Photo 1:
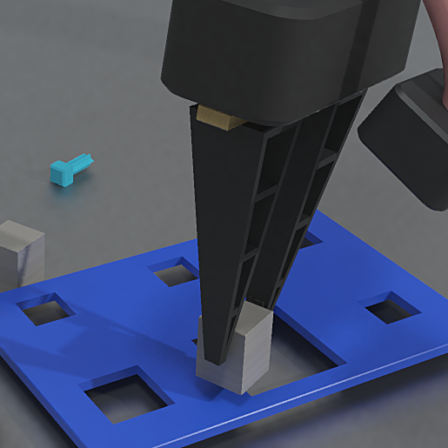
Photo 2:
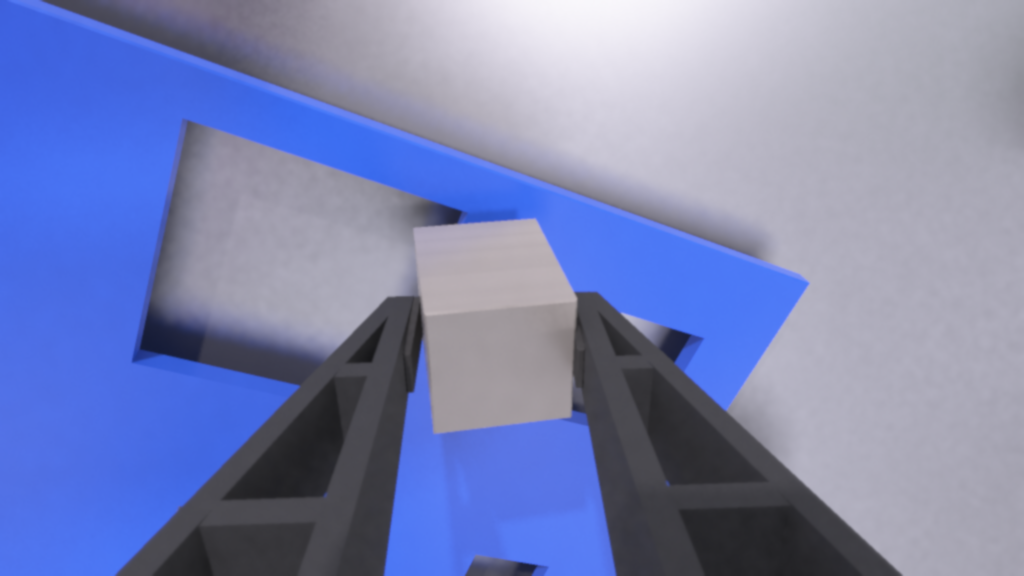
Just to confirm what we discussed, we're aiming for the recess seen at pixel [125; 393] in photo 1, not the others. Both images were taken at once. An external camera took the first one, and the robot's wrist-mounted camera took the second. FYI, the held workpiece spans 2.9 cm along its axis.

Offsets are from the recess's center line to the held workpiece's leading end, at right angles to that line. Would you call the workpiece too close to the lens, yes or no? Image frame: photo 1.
No
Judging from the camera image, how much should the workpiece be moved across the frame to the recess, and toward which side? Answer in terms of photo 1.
41.8 mm toward the left
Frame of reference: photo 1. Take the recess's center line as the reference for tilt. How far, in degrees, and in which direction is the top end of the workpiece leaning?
2° to the left
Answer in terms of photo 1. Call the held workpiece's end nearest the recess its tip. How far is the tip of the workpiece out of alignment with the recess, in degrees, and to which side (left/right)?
2 degrees, right
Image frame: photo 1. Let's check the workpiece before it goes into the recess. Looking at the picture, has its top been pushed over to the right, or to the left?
Left
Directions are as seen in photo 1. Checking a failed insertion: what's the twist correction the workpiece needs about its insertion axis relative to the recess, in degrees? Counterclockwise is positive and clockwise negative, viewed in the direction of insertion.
-23°
